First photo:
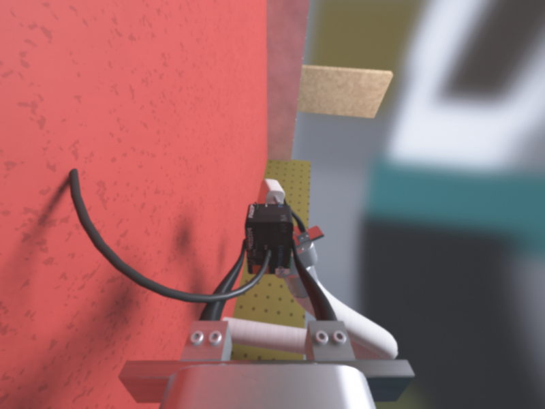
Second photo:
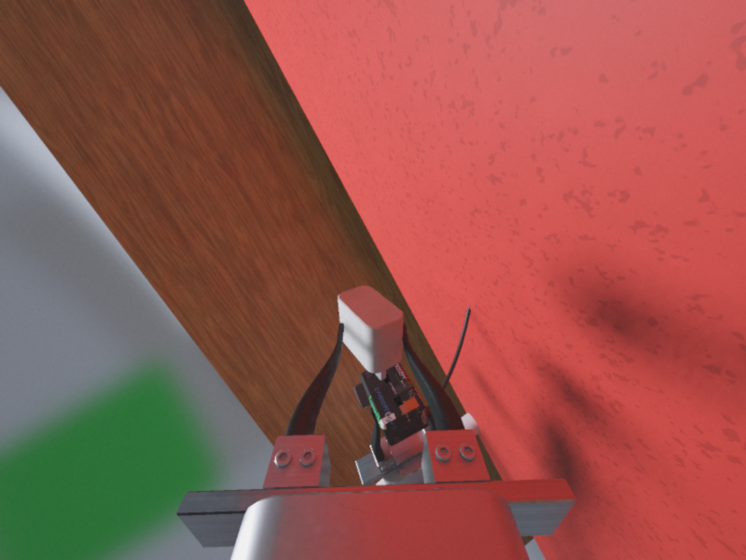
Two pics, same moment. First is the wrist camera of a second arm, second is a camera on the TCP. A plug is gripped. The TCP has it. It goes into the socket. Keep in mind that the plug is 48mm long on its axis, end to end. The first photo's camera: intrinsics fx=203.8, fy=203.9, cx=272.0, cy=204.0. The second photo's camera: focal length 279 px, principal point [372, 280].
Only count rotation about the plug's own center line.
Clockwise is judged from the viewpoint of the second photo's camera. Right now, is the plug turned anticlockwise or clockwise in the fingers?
Anticlockwise
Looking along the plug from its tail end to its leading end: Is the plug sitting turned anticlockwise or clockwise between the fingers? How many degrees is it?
Anticlockwise, 32.0 degrees
